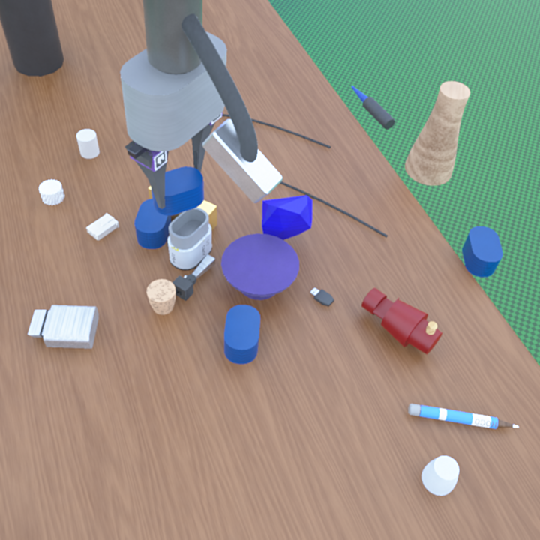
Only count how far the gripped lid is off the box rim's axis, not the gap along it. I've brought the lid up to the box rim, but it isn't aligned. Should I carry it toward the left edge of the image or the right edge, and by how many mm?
The right edge, 8.4 mm

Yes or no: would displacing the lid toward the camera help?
Yes

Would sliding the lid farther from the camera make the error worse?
Yes

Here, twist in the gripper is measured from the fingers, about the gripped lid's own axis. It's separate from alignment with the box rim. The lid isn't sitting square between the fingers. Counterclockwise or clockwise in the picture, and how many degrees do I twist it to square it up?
Counterclockwise, 28°

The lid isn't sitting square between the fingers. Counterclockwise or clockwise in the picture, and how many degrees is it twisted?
Clockwise, 28°

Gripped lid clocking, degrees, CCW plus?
-28°

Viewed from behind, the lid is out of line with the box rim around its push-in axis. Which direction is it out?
Clockwise
